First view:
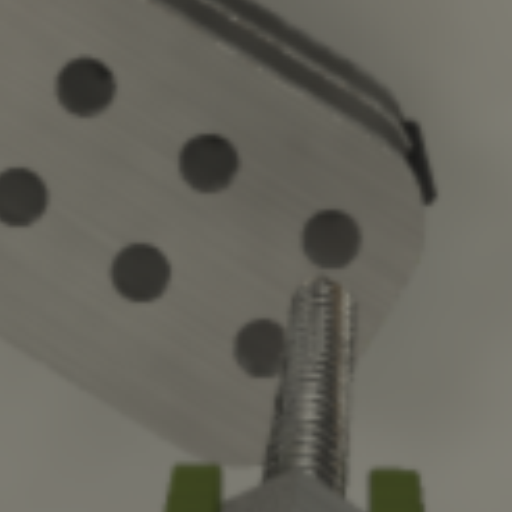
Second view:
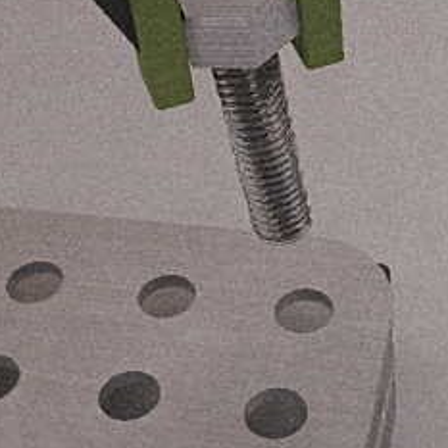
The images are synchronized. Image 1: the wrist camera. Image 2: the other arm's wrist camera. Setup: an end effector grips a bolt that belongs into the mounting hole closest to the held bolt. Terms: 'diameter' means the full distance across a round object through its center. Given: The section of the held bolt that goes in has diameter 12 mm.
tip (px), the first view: (323, 306)
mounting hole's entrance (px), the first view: (331, 239)
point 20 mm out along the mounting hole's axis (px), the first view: (332, 305)
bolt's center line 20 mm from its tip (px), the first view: (314, 393)
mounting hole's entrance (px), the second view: (304, 310)
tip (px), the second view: (283, 224)
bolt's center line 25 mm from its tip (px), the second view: (260, 126)
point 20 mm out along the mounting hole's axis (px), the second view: (296, 242)
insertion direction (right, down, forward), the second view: [0.06, 0.65, 0.76]
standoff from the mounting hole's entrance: 23.5 mm
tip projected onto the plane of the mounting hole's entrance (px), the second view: (293, 306)
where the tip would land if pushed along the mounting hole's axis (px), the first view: (323, 229)
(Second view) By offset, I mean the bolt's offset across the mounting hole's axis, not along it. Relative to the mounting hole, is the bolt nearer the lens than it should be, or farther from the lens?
Farther
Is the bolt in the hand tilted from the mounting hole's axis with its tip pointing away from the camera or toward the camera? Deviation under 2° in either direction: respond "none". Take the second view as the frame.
none
